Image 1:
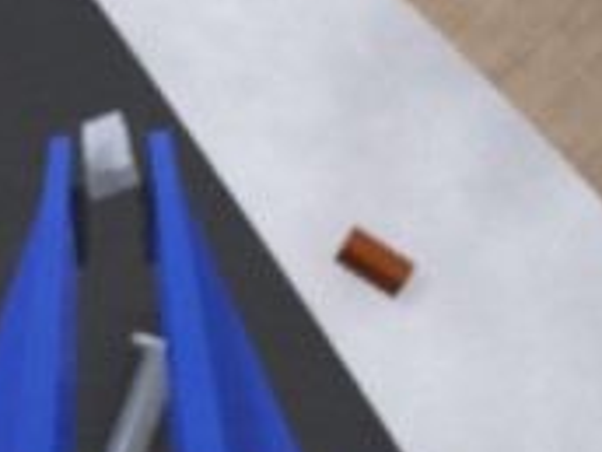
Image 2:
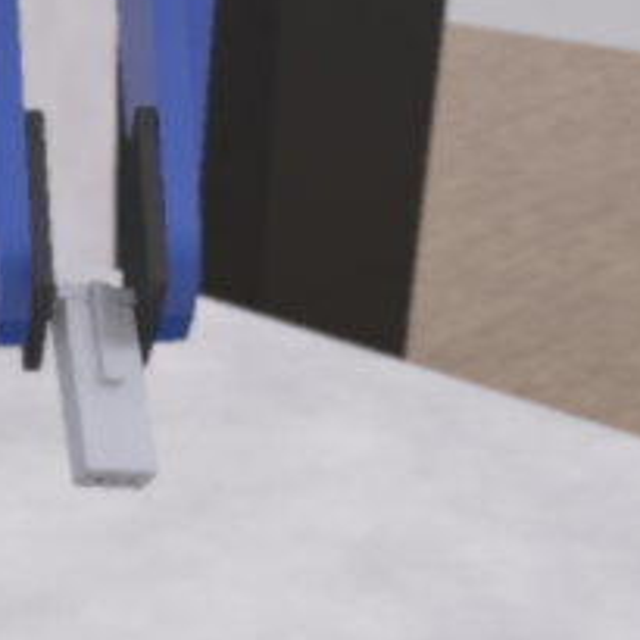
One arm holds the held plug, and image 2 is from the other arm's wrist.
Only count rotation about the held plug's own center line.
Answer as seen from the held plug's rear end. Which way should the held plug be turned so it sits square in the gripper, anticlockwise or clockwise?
clockwise

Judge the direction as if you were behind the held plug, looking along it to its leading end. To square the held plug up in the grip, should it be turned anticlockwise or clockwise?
clockwise
